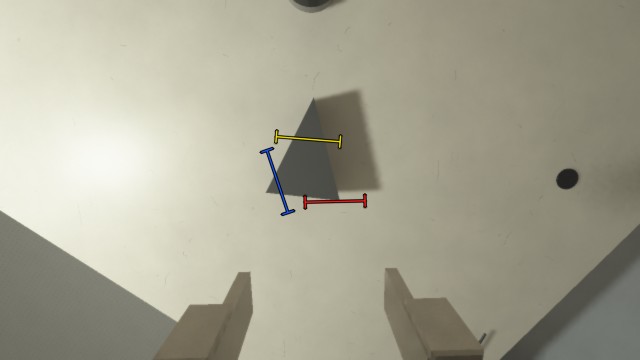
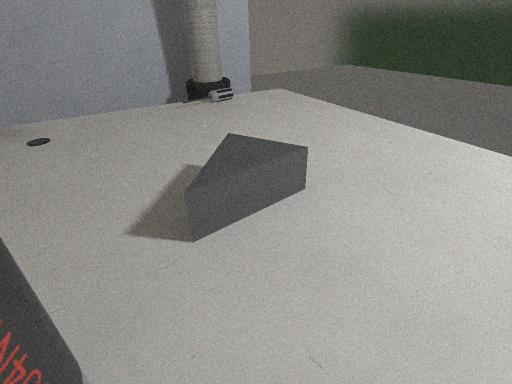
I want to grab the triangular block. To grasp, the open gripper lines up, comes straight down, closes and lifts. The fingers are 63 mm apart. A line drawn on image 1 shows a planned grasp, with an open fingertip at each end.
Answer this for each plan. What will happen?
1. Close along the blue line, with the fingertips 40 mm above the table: The fingers miss it, and close on air.
